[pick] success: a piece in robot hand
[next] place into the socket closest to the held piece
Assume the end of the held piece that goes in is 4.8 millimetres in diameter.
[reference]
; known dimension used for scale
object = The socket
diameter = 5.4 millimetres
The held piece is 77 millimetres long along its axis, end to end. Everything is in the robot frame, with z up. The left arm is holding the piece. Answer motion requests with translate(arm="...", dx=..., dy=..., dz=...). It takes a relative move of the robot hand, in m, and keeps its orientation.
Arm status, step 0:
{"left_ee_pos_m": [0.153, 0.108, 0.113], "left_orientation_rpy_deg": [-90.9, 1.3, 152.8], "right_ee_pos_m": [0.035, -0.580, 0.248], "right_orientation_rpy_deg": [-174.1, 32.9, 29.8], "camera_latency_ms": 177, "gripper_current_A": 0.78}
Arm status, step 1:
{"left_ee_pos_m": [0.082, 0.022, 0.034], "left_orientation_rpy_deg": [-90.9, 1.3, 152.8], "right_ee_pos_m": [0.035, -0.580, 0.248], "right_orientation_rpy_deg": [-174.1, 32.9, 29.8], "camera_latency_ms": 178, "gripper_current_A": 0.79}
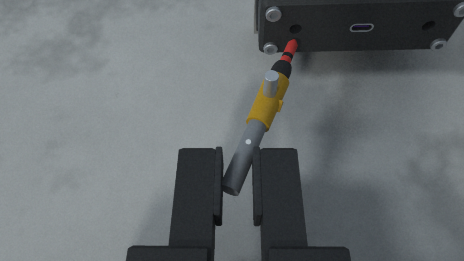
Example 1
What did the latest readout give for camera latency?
178 ms
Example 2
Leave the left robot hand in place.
translate(arm="left", dx=0.000, dy=0.000, dz=0.000)
